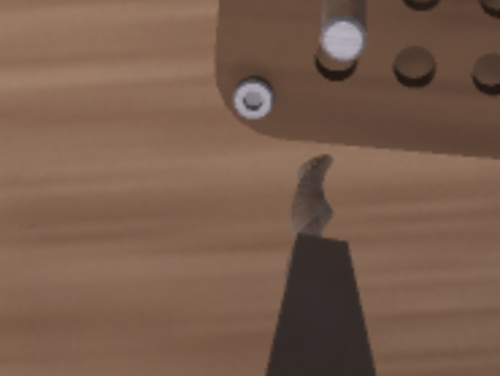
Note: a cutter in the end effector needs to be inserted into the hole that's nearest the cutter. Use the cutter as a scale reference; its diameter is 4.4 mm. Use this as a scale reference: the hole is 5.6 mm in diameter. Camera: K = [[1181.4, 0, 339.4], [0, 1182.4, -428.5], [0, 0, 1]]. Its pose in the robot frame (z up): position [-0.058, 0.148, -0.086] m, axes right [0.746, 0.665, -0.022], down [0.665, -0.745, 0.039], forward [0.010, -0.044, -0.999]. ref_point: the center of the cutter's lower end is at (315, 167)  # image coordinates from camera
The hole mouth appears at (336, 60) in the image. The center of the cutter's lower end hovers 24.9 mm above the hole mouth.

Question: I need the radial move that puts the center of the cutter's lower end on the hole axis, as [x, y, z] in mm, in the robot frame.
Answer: [1.1, 1.3, 0.0]
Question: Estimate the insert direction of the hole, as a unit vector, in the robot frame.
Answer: [0.00, 0.00, -1.00]
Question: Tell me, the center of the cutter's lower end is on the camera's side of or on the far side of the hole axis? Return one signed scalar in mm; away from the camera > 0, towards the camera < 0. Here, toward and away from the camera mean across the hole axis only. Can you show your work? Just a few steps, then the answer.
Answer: Leading end at (315, 167), hole at (336, 60)
Gap along the axis ≈ 24.9 mm
Pushed straight in, it lands at (323, 62)
Its miss has a component of 2.8 px away from the camera
Scale that way ≈ 7.65 px/mm
Offset = 2.8 / 7.65 = 0.4 mm
Final answer: 0.4
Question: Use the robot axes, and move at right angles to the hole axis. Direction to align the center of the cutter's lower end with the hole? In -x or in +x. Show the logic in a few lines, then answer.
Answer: Move right ≈ 1.6 mm, along [0.79, 0.61, 0.00]
Move away from the camera ≈ -0.4 mm, along [0.61, -0.79, 0.00]
x: 1.6 × 0.79 + -0.4 × 0.61 = 1.0 mm
Final answer: +x
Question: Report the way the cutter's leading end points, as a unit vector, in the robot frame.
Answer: [0.02, -0.04, -1.00]
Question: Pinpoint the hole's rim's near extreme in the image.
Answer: (337, 38)
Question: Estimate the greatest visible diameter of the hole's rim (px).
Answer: 43 px
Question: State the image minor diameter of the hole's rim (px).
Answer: 42 px
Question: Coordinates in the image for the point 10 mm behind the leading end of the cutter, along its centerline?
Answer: (312, 217)
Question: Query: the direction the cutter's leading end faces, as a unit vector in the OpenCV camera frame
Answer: [0.01, 0.00, 1.00]
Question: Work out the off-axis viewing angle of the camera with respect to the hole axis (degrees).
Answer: 25 degrees
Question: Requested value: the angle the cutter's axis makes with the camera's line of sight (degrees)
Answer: 27 degrees
